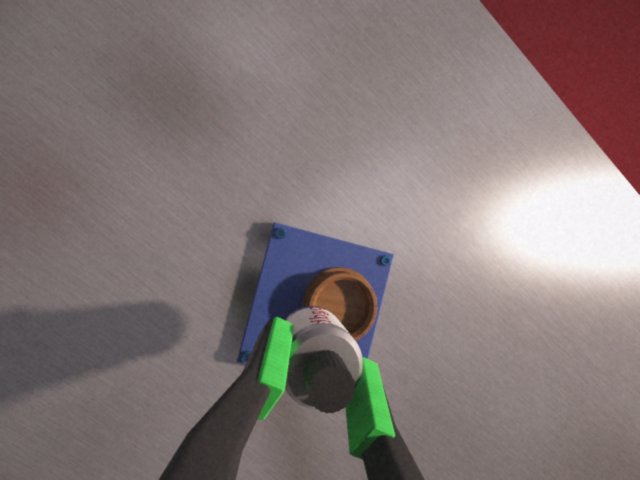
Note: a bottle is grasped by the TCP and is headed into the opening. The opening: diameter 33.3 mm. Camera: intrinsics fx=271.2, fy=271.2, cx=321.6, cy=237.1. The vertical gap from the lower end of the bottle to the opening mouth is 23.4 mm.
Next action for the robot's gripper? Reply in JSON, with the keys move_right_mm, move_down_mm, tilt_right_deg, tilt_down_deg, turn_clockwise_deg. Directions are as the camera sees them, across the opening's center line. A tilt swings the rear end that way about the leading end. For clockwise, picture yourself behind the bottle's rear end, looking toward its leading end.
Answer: {"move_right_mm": 23.4, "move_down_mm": -5.8, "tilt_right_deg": 0, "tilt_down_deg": 0, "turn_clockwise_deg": 0}

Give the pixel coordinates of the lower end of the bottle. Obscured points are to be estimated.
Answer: [310, 336]

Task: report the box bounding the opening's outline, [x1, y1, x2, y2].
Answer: [316, 280, 370, 337]

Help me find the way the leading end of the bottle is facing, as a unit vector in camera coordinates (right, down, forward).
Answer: [-0.20, -0.01, 0.98]

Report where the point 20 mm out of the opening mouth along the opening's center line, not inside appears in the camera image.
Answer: [354, 319]

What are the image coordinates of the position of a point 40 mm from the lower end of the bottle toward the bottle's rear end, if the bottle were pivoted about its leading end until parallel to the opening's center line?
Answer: [327, 380]

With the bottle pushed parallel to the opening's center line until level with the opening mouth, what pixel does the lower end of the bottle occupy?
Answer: [303, 321]

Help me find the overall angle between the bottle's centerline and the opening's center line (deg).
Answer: 0°

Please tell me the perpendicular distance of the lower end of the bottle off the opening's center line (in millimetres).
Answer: 24.1 mm
